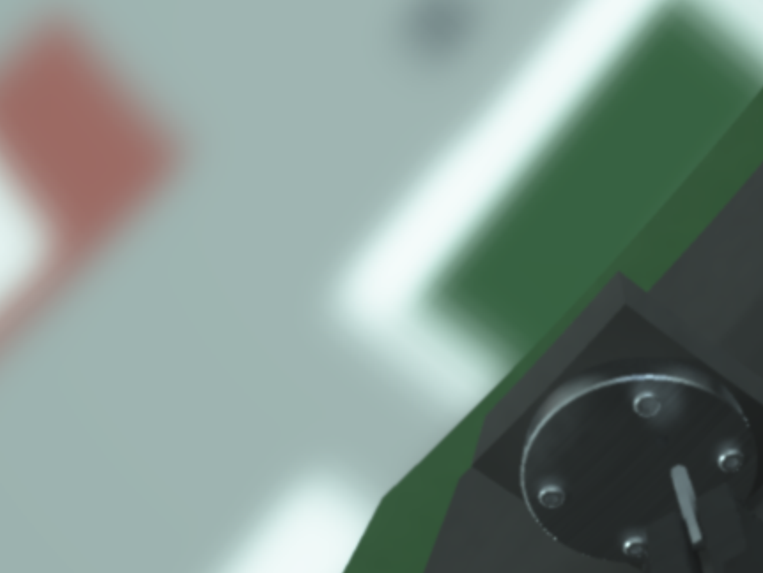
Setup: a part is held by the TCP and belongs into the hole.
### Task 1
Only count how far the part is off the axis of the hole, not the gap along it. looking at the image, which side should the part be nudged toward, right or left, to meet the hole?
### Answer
left
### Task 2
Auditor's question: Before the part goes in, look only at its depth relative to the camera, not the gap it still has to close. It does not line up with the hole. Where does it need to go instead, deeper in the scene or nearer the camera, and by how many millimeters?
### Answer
Nearer the camera, 1 mm
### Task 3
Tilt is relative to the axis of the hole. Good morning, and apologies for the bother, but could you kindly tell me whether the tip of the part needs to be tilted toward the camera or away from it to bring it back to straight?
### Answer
Toward
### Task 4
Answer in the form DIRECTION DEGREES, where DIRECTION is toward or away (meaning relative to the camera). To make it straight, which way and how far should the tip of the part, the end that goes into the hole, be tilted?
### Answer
toward 7.5
